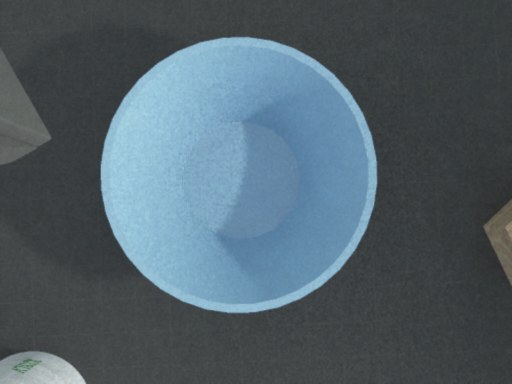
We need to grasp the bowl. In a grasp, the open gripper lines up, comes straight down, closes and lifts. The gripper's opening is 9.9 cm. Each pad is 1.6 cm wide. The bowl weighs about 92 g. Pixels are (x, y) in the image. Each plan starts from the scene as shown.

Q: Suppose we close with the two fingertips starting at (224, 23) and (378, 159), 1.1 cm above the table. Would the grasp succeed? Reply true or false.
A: false

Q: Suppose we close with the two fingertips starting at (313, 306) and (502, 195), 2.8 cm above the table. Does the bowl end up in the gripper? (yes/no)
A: no
